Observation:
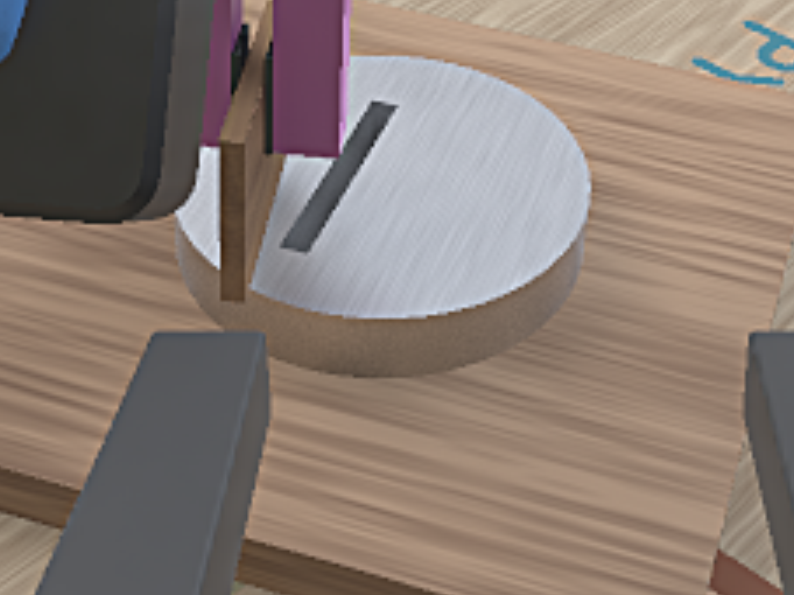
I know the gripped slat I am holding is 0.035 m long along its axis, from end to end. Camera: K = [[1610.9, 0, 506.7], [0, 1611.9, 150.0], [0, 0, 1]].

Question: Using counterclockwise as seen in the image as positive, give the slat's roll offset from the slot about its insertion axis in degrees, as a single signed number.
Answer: 14

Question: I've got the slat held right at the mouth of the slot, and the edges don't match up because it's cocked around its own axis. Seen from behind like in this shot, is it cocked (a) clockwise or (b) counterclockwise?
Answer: b

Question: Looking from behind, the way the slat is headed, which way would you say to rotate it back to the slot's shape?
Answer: Clockwise.

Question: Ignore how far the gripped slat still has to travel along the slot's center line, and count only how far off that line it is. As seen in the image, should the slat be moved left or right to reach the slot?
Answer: Right

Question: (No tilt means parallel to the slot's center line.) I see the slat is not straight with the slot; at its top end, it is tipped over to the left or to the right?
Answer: It is tipped to the right.

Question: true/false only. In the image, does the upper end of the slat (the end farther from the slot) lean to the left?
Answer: false

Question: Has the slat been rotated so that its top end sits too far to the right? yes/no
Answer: yes

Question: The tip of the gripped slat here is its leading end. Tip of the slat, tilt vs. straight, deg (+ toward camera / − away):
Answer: 4°

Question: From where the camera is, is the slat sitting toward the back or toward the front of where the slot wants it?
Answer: front

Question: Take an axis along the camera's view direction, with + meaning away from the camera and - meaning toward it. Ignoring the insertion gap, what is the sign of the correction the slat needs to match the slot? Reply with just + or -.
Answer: +
